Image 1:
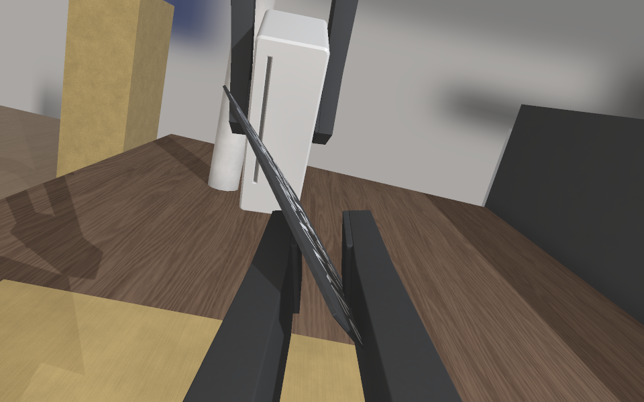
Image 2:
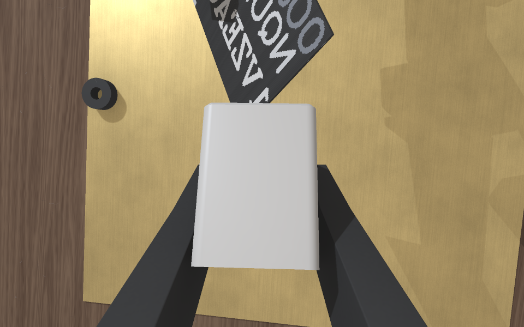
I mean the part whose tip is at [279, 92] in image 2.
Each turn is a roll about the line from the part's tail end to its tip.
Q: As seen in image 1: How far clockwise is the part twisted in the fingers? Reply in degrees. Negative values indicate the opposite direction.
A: -22

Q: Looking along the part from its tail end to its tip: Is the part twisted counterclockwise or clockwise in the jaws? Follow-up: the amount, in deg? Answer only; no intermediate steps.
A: Counterclockwise, 22°

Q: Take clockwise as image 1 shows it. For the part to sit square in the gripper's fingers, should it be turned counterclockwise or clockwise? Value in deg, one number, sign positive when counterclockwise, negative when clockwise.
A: -22

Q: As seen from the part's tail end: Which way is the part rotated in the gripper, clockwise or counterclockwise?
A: Counterclockwise

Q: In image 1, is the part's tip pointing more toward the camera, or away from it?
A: Away
